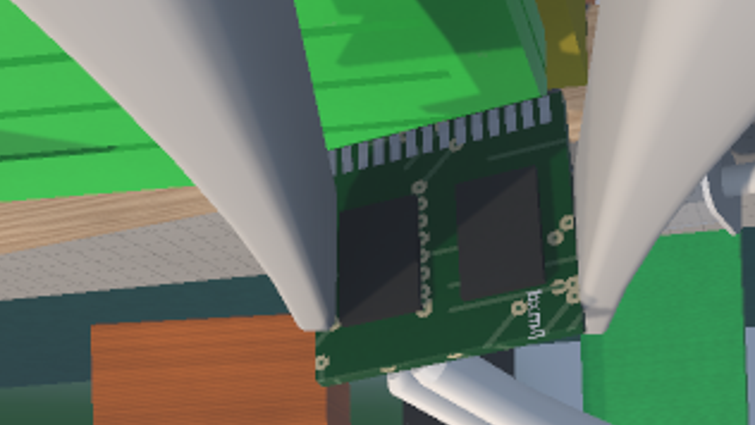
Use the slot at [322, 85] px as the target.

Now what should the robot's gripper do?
Tilt the held PCB's rear end 18° to the far side, pivoting on its leading end. Twist it 7° clockwise, as seen from its rear end. Move the held PCB 13.2 mm left and 4.6 mm to the far side. Then slide it straight in.

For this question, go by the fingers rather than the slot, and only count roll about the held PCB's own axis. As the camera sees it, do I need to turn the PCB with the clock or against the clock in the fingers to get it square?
with

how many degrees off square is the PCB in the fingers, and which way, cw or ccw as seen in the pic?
20° ccw

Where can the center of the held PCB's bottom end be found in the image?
(438, 125)

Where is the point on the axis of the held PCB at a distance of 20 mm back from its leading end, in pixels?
(444, 274)

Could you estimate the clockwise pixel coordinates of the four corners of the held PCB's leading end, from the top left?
(315, 152), (561, 89), (565, 98), (321, 160)

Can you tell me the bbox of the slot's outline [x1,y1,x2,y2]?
[195, 70, 451, 100]

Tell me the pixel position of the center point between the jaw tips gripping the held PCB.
(454, 263)

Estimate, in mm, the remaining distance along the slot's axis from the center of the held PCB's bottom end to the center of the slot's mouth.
6.4 mm

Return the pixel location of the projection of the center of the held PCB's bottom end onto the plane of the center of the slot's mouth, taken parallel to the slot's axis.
(436, 71)

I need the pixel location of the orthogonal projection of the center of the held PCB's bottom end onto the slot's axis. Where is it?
(324, 139)
